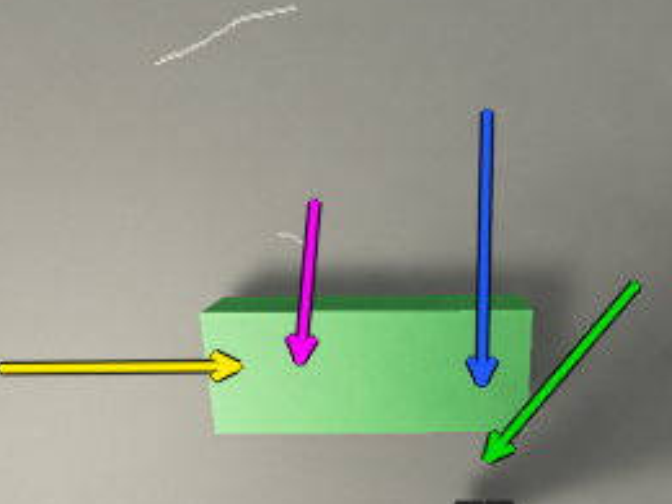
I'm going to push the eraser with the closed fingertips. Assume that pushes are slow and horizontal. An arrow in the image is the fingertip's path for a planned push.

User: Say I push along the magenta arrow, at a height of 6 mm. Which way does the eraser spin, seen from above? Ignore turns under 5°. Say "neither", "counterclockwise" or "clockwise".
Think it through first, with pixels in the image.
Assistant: The push goes from [314, 203] to [300, 359].
In the image, it goes mostly down.
The center of mass is at [371, 362].
The push's line passes left of the center of mass.
Pushing down, left of the center of mass, turns it counterclockwise.
Answer: counterclockwise
